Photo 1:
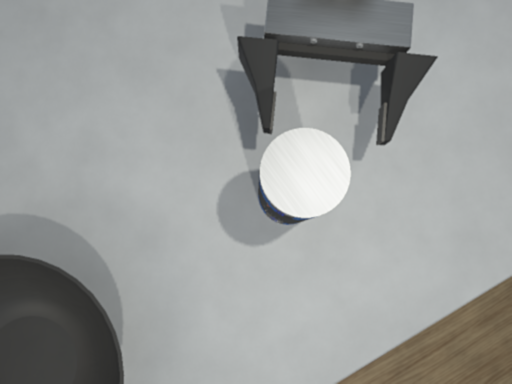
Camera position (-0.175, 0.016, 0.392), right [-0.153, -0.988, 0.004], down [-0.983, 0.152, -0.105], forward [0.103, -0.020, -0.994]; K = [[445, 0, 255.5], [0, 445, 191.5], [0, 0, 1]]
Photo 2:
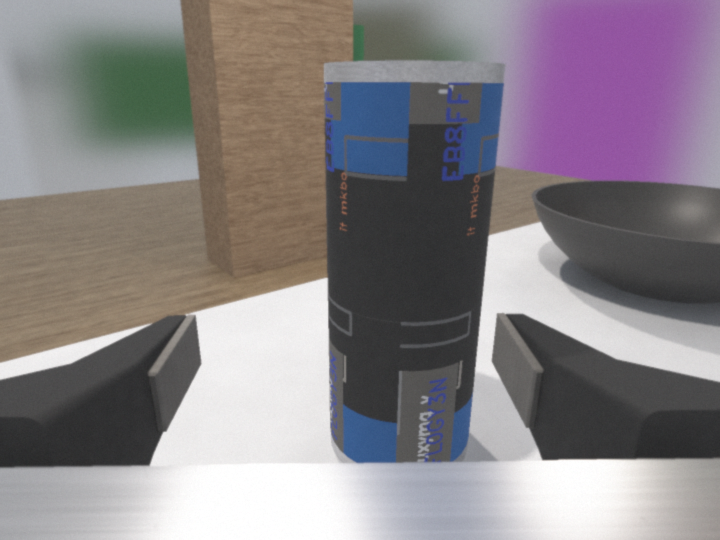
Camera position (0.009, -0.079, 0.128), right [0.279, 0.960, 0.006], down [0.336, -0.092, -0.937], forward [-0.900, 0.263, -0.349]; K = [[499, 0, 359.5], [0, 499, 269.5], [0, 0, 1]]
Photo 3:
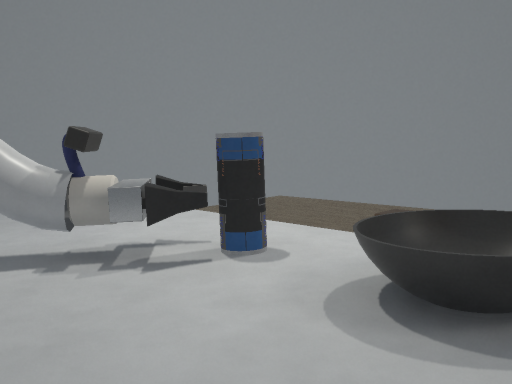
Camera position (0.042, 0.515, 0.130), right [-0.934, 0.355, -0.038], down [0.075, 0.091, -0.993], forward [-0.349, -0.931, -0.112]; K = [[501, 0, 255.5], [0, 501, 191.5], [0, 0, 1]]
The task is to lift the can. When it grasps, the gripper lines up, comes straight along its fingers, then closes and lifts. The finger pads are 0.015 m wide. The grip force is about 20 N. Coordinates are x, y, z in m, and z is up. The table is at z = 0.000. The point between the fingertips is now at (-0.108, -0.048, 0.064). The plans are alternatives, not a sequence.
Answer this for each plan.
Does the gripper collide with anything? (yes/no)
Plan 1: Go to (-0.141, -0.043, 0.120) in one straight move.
yes
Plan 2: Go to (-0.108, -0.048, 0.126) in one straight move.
no
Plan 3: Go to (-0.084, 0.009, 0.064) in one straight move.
no
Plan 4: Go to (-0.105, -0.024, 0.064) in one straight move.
no
